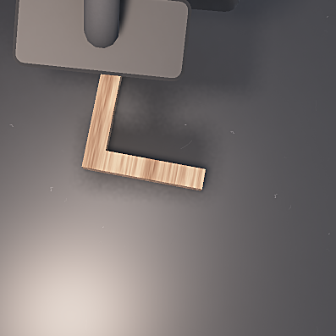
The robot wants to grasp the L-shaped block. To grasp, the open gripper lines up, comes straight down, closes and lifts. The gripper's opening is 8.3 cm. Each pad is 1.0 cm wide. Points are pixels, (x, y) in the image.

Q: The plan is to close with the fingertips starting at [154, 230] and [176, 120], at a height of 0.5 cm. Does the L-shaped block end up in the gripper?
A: Yes.
